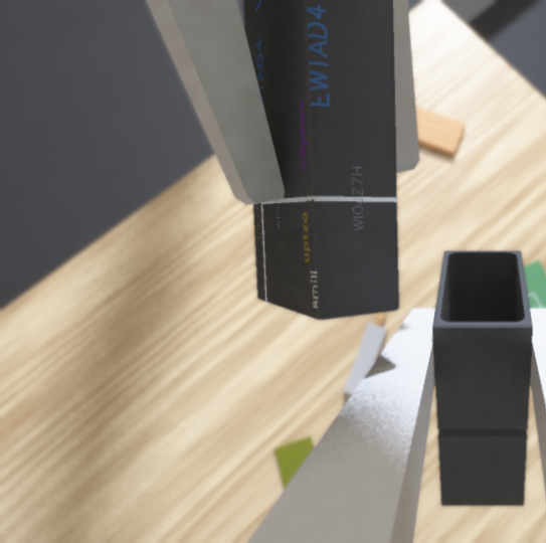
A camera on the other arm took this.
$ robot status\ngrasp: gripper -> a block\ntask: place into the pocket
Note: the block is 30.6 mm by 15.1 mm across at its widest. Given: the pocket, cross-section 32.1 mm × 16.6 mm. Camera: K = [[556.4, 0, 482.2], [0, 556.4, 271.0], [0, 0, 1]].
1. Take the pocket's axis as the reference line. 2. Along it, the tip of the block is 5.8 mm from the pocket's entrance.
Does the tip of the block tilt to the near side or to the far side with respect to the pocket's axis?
Near side
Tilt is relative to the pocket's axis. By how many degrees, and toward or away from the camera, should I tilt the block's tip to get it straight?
21 degrees, away from the camera.
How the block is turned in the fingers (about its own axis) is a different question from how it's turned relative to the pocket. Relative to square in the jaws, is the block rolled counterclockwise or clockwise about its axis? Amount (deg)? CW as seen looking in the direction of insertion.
Counterclockwise, 2 deg
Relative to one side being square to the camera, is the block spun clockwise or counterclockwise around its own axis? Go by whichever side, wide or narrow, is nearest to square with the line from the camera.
Counterclockwise
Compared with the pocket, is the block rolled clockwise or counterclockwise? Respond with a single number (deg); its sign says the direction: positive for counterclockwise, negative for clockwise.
+39
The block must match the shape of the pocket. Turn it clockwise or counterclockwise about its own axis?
Clockwise
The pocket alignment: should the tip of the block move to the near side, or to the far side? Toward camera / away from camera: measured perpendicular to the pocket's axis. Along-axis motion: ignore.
Far side
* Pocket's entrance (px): (482, 283)
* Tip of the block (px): (324, 304)
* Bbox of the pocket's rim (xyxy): [439, 252, 525, 322]
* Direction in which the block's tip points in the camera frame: [0.01, 1.00, 0.10]
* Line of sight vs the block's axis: 81 deg
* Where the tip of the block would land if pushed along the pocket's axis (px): (328, 331)
